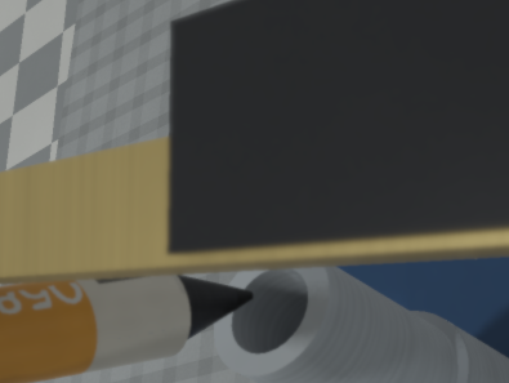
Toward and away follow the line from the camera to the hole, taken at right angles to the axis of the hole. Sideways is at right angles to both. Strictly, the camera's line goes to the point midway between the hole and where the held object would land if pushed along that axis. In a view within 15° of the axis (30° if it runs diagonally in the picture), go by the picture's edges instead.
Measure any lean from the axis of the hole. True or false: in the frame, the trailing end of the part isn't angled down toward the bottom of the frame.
False
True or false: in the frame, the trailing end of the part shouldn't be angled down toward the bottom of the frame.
True
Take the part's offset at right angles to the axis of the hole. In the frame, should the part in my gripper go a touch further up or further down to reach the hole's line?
down
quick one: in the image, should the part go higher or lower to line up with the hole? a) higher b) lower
b
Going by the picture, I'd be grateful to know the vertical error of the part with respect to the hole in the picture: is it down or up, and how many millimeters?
Up, 0.7 mm
